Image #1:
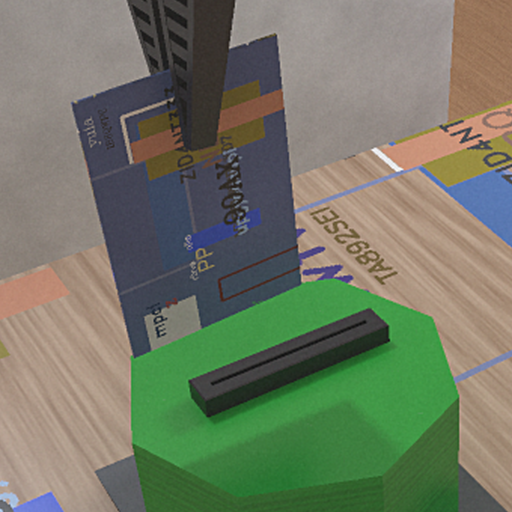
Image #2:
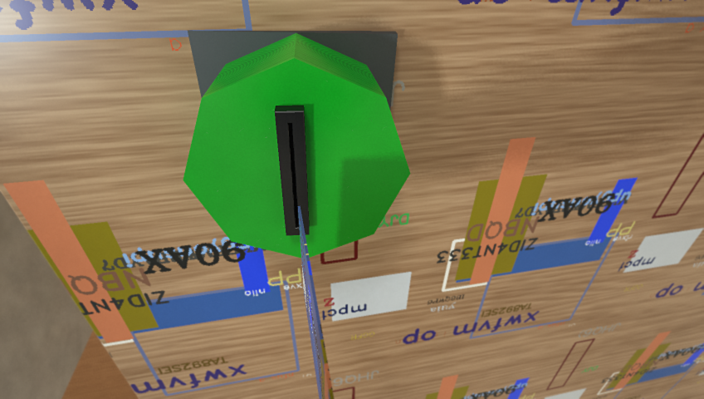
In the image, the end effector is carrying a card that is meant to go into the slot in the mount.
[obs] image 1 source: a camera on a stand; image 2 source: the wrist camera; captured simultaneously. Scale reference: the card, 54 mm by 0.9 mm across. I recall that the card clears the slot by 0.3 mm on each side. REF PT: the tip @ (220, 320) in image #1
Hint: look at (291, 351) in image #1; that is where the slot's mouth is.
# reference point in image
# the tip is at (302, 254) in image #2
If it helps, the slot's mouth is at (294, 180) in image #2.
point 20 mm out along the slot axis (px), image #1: (286, 299)
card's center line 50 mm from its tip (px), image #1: (197, 184)
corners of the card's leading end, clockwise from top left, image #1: (137, 355), (296, 285), (297, 287), (139, 357)
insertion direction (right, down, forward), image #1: [0.00, 0.80, 0.60]
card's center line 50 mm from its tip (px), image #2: (319, 364)
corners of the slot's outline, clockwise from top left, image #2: (288, 125), (292, 125), (298, 226), (295, 226)
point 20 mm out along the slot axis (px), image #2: (293, 206)
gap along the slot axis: 23.8 mm
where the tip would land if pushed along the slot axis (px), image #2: (302, 220)
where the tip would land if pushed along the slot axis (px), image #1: (228, 382)
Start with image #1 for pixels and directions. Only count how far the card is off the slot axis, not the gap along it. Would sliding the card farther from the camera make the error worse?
No
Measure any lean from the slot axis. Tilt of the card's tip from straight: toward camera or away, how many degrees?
Away, 7°
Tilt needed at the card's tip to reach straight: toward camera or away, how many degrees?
Toward, 7°
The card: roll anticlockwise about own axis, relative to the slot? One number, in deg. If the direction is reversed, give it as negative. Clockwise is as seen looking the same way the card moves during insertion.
0
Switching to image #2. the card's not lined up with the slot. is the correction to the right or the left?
to the left
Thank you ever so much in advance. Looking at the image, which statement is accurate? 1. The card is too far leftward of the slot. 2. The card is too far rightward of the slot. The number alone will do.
2
